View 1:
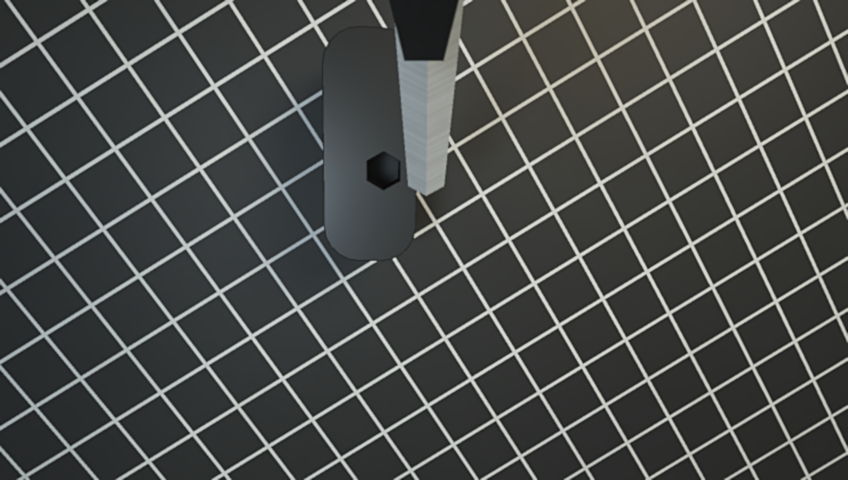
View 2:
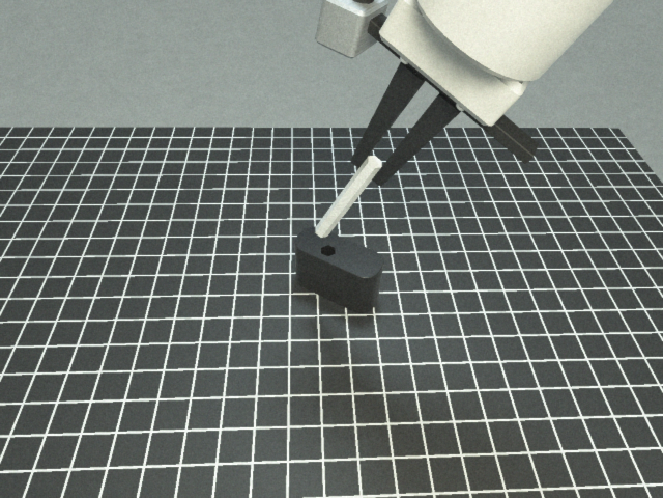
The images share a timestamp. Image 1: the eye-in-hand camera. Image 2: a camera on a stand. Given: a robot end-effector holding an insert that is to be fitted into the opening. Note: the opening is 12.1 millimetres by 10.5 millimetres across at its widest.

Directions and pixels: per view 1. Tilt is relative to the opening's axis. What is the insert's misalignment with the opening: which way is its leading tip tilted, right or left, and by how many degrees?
Right, 4 degrees

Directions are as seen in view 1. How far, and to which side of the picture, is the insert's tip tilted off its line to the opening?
4° to the right

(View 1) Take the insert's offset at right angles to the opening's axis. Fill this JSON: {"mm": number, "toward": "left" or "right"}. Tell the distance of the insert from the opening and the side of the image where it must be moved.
{"mm": 11, "toward": "left"}

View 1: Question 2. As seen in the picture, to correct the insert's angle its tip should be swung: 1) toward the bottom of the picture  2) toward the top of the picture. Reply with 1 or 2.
2

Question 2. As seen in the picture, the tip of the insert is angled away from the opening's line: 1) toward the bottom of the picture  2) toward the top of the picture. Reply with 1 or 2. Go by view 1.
1

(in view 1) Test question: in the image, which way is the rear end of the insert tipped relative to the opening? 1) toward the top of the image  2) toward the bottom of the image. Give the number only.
1
